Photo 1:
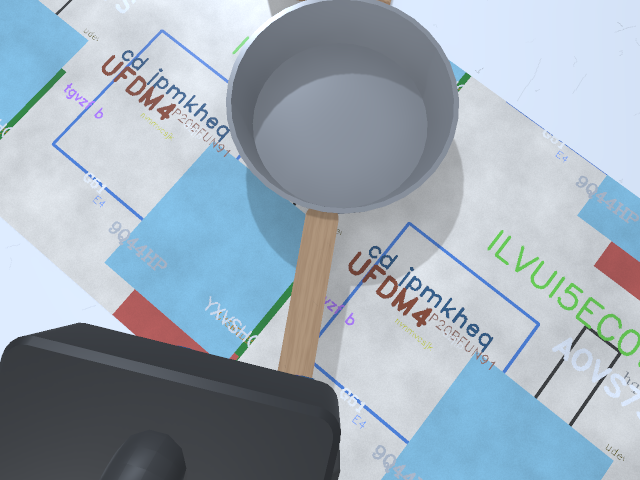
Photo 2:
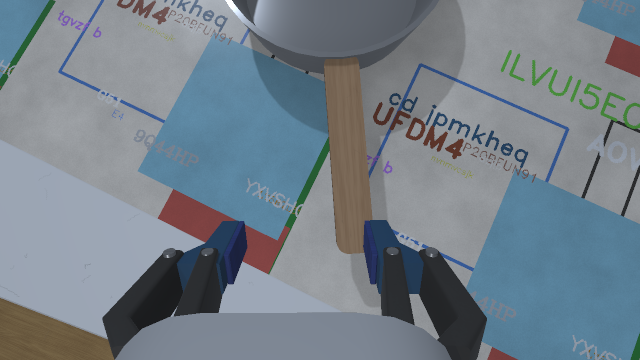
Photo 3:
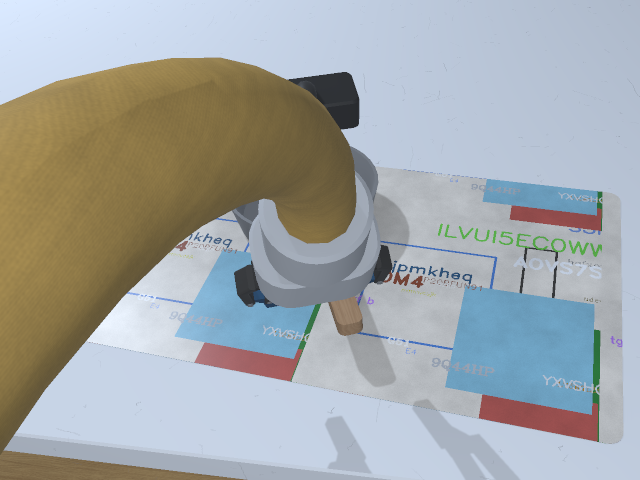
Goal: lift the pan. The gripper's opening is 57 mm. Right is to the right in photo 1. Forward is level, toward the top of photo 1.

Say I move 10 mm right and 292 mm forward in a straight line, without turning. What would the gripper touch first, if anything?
Nothing
